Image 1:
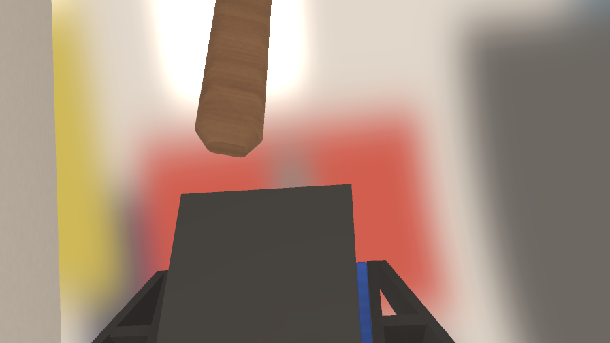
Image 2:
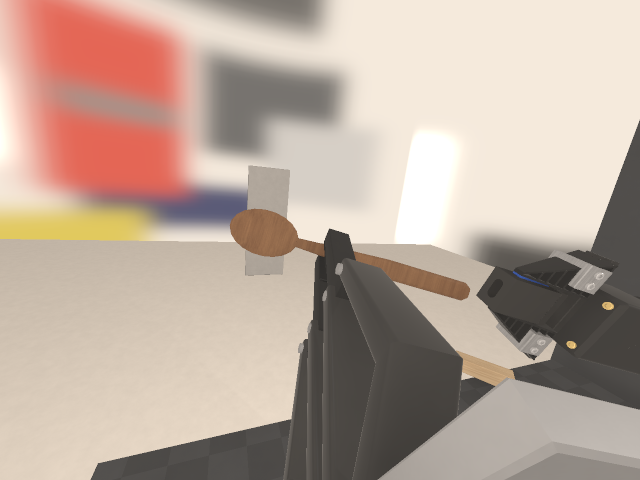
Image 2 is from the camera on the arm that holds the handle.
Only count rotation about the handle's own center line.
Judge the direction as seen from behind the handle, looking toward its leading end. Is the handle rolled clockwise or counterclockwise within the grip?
counterclockwise

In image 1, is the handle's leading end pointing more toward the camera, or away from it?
toward

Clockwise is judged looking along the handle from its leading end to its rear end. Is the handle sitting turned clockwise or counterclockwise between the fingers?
clockwise
